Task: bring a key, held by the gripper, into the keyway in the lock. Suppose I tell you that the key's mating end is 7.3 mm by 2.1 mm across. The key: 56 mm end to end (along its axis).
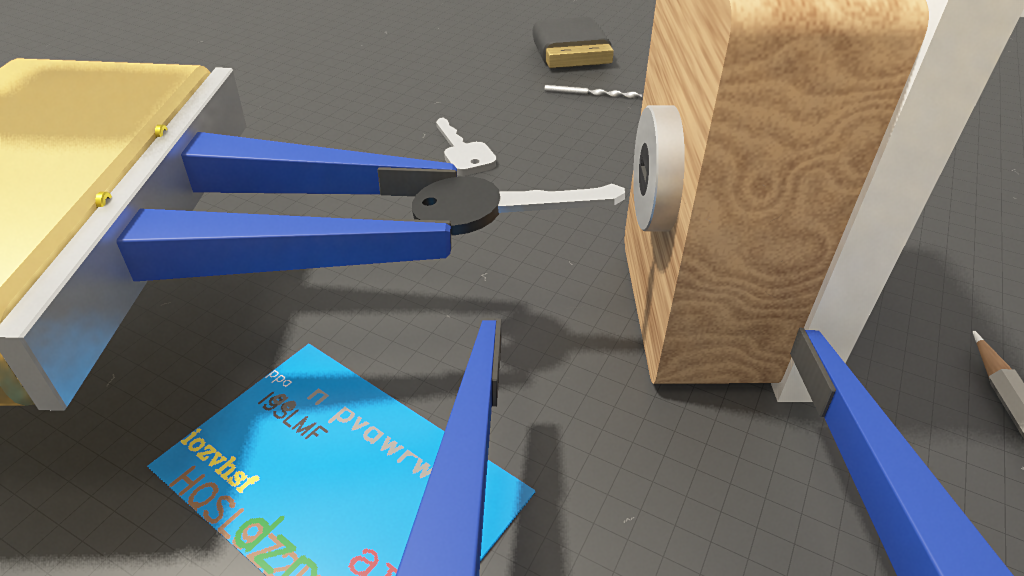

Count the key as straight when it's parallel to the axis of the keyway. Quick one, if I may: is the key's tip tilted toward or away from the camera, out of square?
Toward

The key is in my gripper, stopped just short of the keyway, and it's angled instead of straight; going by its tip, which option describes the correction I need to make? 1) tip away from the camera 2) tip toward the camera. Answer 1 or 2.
1

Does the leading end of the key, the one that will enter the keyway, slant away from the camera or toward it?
toward

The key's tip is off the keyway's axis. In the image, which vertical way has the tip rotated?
Up

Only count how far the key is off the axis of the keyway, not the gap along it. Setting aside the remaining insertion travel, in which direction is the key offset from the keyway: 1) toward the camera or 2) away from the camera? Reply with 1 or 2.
2

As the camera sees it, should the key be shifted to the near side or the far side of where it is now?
the near side

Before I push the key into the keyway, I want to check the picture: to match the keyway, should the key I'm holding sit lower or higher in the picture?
higher
